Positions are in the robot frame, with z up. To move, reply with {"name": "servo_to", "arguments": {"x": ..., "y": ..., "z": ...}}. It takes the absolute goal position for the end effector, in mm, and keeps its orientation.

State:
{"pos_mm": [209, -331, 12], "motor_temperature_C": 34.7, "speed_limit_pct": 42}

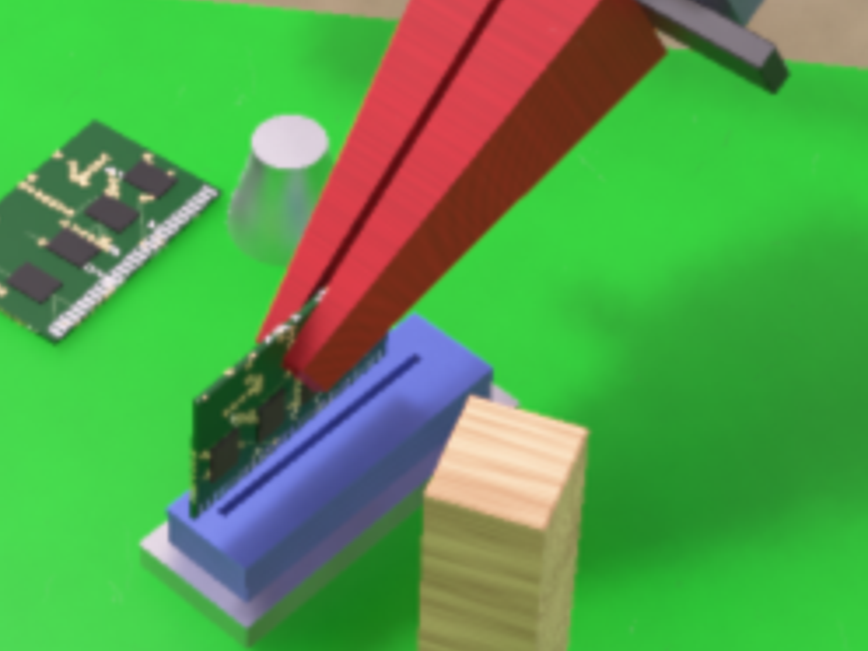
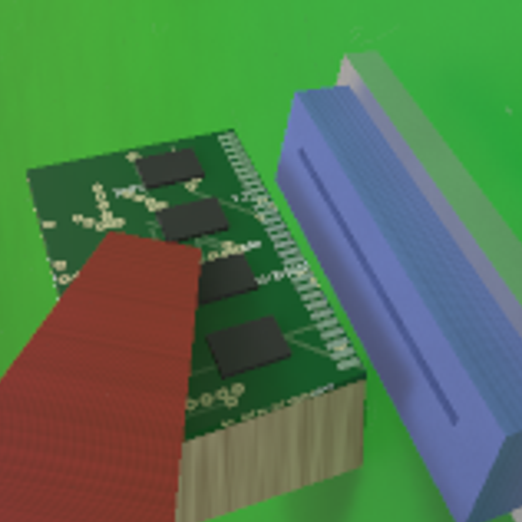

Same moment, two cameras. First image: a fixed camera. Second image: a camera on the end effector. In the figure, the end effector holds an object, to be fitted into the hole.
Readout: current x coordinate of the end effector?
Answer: 209
